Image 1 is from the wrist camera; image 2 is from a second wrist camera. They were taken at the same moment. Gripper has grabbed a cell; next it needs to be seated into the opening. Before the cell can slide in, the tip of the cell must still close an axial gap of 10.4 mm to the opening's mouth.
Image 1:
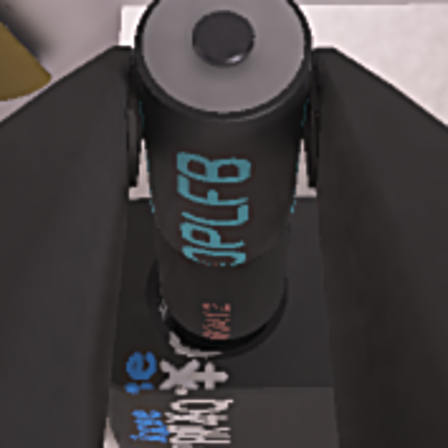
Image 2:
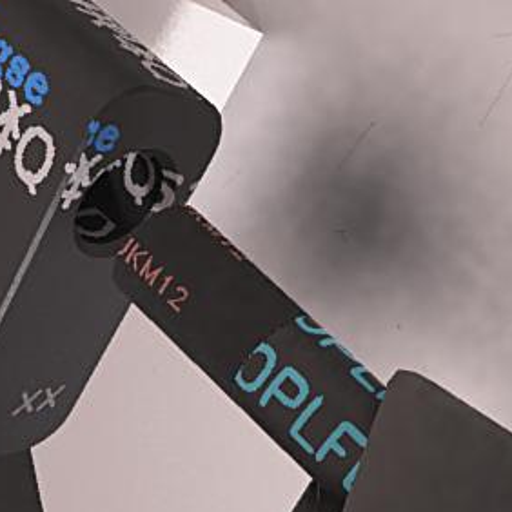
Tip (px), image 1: [222, 280]
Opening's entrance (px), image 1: [216, 290]
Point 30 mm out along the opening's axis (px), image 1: [210, 208]
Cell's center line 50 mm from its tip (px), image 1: [223, 114]
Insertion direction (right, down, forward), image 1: [0.02, 0.52, 0.85]
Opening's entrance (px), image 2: [127, 205]
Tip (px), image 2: [156, 248]
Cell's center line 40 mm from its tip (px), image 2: [325, 409]
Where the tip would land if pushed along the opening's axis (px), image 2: [114, 210]
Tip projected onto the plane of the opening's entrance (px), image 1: [223, 305]

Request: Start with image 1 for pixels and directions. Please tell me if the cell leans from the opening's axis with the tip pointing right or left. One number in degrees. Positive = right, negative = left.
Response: -1

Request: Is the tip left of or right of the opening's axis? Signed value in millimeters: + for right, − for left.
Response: 0.9

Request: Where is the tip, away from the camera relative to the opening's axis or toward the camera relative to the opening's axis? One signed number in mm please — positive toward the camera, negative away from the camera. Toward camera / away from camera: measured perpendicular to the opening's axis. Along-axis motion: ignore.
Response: 2.6

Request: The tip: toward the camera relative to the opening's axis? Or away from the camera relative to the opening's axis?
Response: Toward

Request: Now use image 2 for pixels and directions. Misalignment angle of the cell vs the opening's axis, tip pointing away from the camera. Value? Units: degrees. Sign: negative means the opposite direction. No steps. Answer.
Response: -1

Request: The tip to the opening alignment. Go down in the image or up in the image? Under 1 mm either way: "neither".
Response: Up

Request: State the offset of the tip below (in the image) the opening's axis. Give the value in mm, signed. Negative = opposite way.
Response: 2.1
